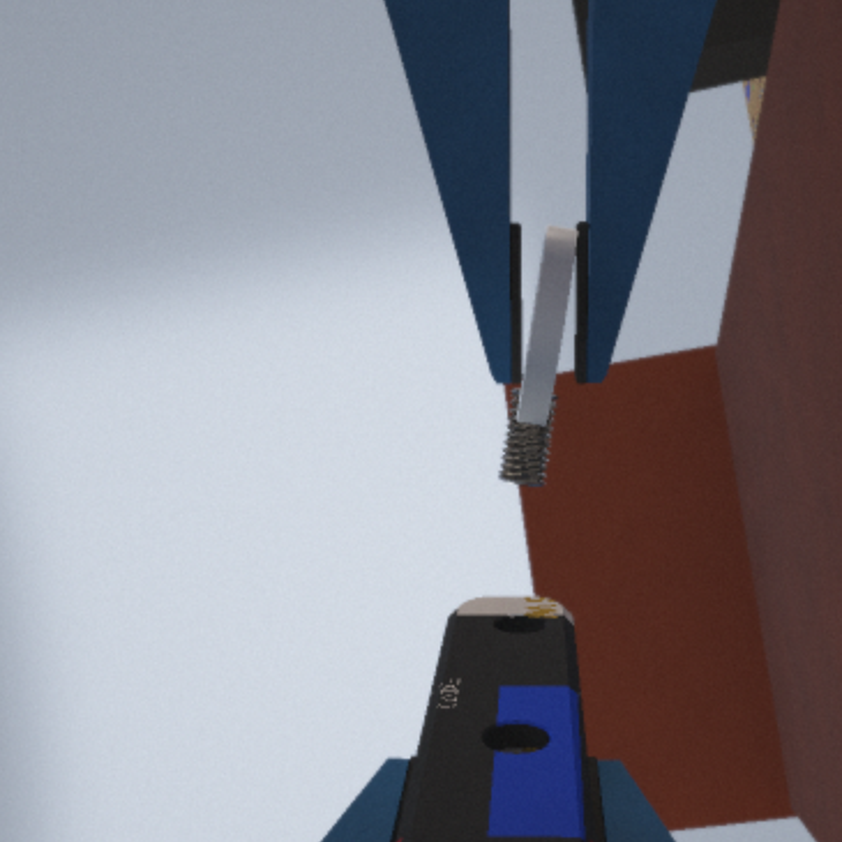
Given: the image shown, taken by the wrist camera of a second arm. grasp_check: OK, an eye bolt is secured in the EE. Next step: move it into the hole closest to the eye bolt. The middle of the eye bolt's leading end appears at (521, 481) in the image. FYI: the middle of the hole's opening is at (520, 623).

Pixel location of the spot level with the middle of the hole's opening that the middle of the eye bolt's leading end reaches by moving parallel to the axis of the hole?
(521, 628)
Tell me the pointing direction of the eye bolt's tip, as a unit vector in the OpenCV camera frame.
[-0.15, 0.97, 0.21]
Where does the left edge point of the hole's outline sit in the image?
(495, 623)
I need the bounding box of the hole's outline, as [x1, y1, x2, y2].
[495, 614, 546, 632]
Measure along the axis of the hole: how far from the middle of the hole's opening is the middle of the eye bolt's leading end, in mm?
25.5 mm
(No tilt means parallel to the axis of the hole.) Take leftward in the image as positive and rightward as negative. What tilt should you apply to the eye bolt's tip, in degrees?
-9°
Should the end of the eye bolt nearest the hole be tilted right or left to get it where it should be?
right
